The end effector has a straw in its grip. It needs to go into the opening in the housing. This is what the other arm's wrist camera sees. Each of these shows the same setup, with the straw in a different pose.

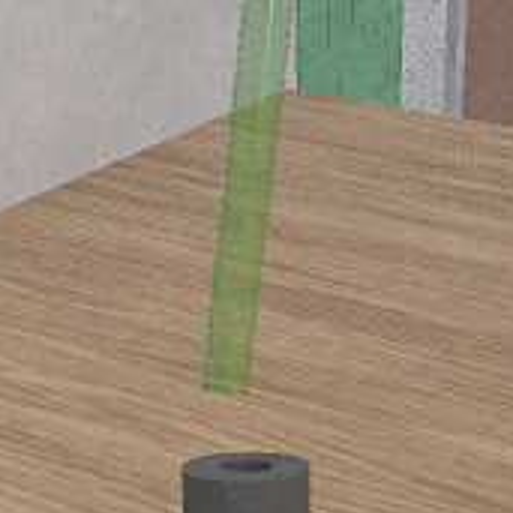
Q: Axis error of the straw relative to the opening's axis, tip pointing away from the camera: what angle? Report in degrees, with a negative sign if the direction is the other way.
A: -3
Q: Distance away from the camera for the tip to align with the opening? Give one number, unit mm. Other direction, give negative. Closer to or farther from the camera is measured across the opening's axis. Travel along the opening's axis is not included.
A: 0
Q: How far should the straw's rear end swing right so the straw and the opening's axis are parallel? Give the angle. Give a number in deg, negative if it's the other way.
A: -8
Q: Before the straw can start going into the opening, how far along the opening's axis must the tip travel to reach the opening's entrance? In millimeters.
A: 8 mm

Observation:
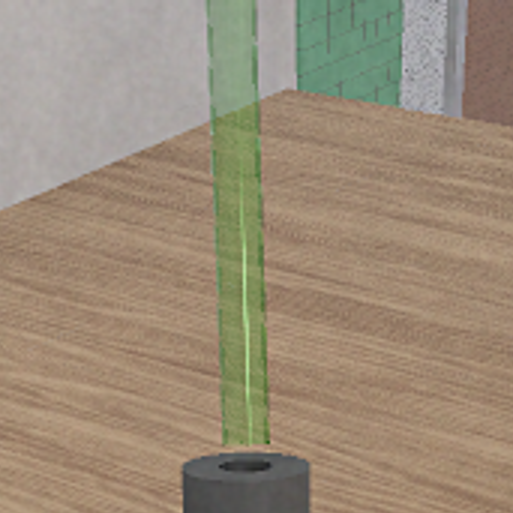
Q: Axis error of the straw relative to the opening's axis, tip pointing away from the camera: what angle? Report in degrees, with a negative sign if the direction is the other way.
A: -10
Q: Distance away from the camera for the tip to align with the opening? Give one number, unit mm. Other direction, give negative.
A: 0
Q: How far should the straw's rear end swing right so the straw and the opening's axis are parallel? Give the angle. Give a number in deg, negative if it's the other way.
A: 1
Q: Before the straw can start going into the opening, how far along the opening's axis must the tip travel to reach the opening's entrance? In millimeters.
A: 2 mm

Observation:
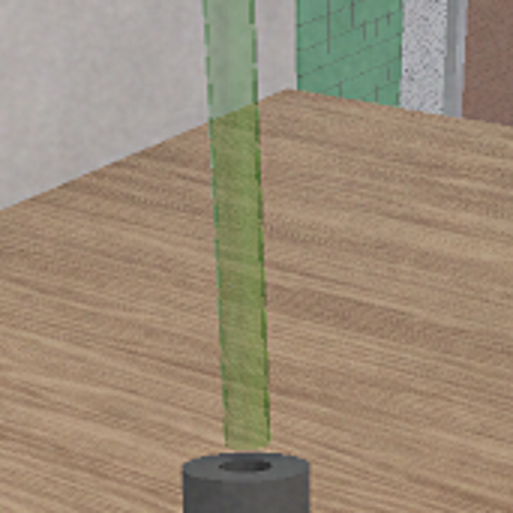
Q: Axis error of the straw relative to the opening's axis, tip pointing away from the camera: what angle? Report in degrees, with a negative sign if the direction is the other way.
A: 4
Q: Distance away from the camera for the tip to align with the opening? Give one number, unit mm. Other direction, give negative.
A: -3
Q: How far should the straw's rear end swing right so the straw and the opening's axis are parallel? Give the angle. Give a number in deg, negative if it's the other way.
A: 1
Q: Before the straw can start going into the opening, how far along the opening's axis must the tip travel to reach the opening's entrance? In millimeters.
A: 2 mm

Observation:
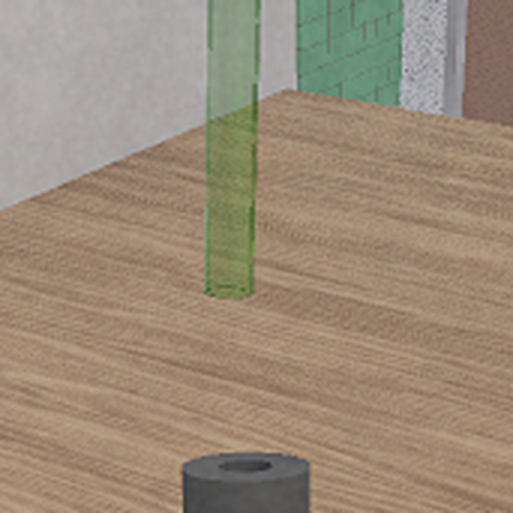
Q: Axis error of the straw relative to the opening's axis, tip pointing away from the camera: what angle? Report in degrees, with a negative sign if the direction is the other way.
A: 6
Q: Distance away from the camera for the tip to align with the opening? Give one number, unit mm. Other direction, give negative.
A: 1
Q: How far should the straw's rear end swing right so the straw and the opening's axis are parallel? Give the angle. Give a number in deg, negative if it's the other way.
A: -2
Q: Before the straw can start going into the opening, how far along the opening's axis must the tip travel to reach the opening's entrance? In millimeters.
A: 18 mm

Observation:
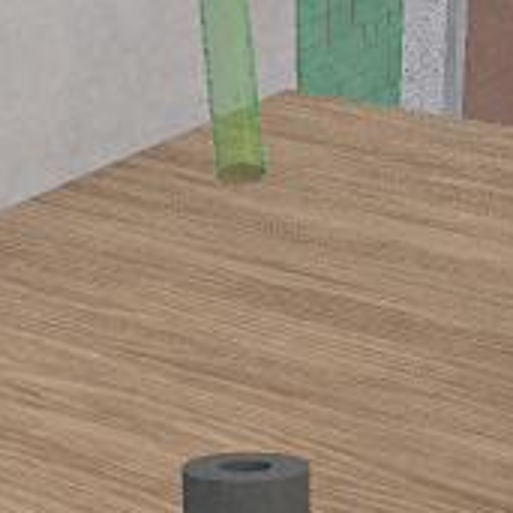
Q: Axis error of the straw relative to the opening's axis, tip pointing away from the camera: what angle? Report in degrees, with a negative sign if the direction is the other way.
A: -29
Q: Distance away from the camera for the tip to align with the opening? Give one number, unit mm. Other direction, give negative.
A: 0
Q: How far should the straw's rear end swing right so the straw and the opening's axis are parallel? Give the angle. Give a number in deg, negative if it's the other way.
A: 4
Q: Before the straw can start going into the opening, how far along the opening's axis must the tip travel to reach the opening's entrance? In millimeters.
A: 29 mm
